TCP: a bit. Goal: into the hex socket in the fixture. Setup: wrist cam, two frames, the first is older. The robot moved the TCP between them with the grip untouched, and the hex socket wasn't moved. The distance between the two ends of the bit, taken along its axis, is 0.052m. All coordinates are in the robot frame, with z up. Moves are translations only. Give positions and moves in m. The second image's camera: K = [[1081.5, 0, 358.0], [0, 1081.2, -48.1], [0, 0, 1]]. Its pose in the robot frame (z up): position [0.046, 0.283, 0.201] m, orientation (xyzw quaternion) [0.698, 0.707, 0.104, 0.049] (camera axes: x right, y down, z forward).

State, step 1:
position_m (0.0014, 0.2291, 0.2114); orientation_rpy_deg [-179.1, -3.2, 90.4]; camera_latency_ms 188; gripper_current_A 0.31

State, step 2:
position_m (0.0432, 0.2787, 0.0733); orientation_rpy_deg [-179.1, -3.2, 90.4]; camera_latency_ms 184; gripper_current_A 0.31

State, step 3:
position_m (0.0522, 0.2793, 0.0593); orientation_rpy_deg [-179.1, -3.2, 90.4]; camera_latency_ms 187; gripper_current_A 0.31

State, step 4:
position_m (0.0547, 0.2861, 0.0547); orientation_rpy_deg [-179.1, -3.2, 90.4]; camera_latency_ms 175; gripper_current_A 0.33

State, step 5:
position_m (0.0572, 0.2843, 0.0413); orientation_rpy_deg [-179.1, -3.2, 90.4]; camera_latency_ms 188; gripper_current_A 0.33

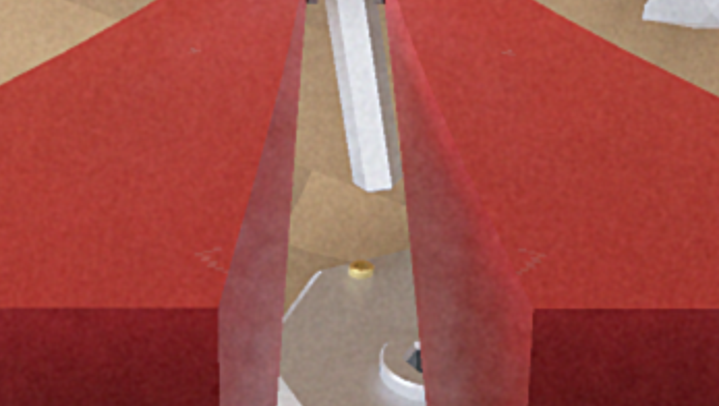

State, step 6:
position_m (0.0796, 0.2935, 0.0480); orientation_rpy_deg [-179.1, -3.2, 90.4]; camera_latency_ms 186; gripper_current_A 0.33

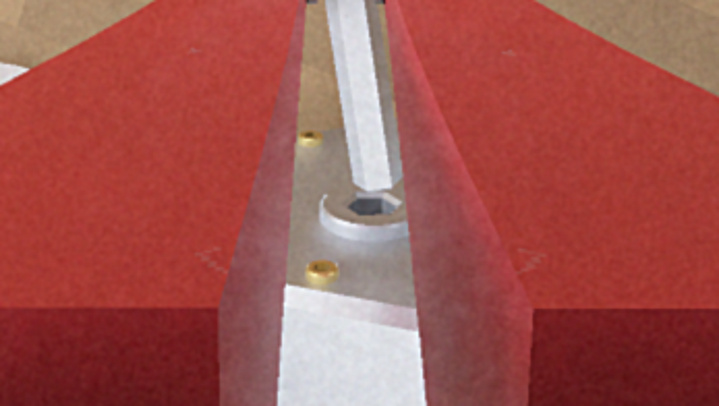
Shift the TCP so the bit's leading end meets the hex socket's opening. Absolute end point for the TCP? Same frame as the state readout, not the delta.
(0.0863, 0.2933, 0.0407)

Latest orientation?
[-179.1, -3.2, 90.4]
